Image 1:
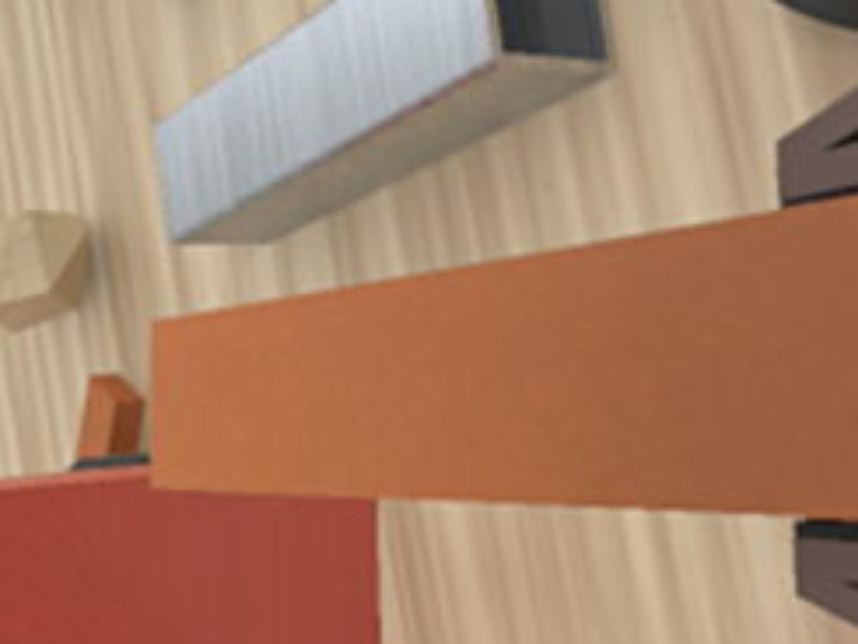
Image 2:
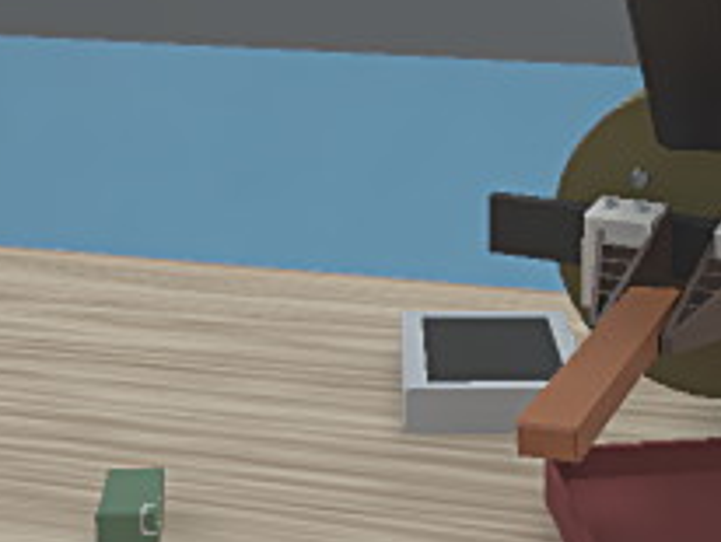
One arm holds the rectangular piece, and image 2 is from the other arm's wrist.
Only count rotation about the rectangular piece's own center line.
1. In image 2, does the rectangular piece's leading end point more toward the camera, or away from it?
toward
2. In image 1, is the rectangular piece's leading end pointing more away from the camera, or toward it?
away
